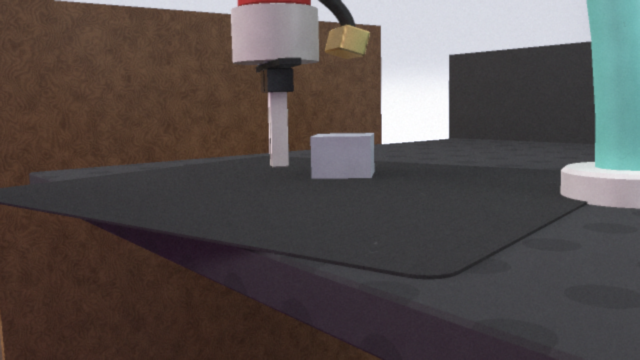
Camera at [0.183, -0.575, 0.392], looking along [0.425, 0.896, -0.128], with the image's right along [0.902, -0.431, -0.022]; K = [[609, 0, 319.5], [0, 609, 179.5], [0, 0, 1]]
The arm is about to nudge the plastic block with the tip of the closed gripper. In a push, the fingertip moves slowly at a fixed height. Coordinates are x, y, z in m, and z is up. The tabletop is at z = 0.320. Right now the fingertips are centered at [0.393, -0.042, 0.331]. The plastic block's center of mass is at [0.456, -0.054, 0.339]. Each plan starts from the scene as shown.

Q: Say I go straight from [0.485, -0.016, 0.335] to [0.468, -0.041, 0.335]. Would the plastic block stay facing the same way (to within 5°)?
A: Yes

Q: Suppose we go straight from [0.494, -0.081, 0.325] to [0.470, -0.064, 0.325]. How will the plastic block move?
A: It slides along with almost no turn.
